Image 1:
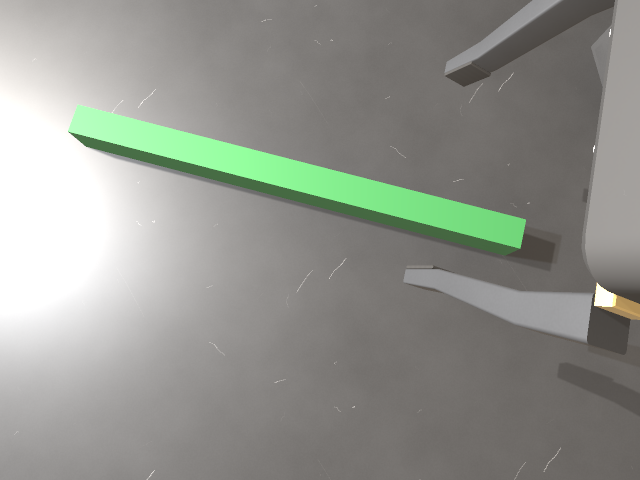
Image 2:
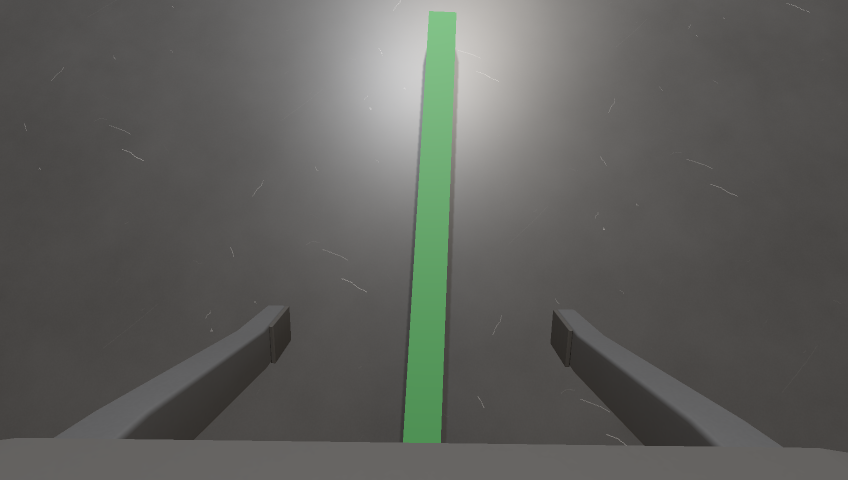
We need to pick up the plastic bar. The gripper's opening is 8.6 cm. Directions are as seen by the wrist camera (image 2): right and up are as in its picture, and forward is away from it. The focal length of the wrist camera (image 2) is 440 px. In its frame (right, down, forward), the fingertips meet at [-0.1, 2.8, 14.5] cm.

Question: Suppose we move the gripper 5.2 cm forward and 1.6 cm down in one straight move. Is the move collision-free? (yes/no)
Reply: yes
